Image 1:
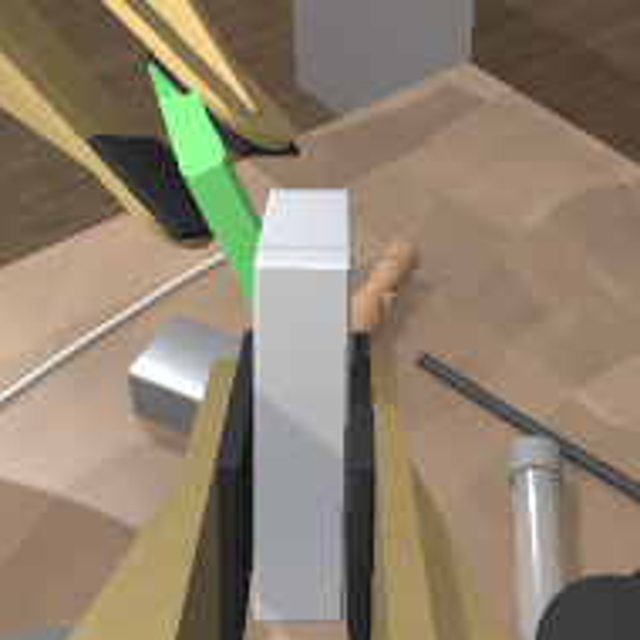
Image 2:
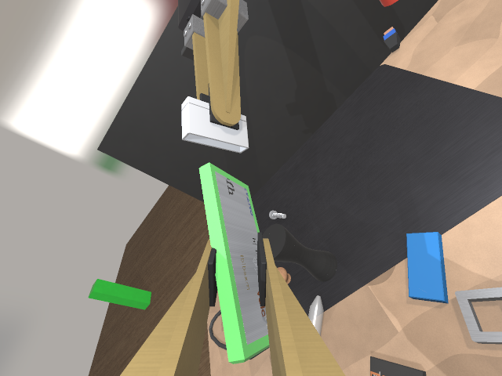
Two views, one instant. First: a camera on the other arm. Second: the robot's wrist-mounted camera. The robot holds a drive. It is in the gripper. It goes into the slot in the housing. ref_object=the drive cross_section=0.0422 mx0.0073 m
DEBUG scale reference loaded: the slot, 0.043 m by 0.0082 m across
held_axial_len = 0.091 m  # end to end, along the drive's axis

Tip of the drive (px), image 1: (261, 276)
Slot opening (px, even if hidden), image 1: (308, 349)
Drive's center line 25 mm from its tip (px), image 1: (239, 224)
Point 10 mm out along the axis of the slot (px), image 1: (310, 318)
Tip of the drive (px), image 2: (225, 176)
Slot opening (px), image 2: (217, 144)
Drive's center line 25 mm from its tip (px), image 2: (233, 213)
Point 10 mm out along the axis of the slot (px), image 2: (218, 157)
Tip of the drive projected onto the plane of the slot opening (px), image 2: (223, 138)
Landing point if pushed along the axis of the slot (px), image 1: (247, 348)
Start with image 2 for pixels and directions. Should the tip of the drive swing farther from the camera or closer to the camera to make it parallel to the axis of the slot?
Closer
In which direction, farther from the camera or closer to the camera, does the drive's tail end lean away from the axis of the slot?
Closer
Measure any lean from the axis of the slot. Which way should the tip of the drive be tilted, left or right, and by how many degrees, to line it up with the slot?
Right, 7 degrees
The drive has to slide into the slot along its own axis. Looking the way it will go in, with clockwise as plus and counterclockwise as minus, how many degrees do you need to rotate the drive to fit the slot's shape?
-25°
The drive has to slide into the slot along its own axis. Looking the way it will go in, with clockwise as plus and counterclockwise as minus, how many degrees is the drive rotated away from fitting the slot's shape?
+25°
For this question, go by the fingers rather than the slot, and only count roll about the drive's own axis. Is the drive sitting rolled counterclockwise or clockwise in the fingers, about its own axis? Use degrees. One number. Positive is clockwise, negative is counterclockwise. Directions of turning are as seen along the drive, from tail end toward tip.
-31
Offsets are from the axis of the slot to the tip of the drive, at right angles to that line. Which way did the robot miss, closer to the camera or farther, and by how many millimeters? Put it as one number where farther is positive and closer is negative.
-7.0 mm
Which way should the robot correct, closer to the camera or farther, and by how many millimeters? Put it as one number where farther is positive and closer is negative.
+7.0 mm
